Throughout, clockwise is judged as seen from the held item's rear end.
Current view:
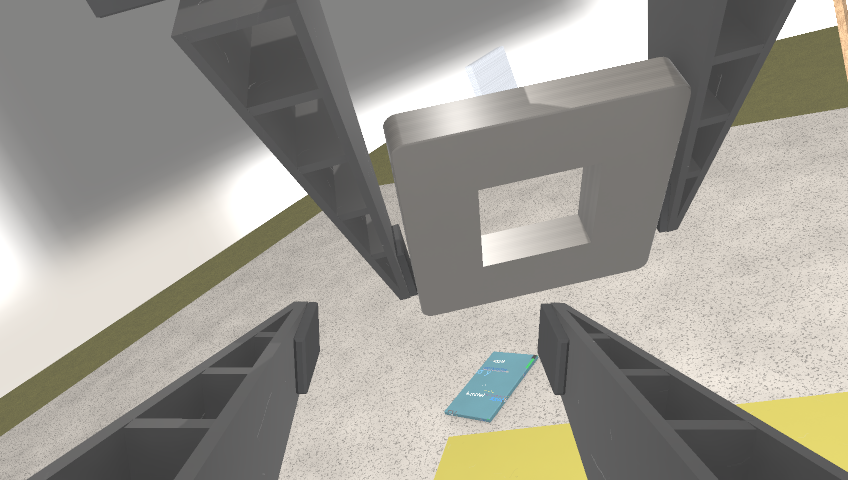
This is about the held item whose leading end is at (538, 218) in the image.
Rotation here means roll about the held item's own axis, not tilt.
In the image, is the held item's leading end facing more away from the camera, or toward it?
toward

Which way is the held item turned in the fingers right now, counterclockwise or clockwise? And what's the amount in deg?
4° counterclockwise
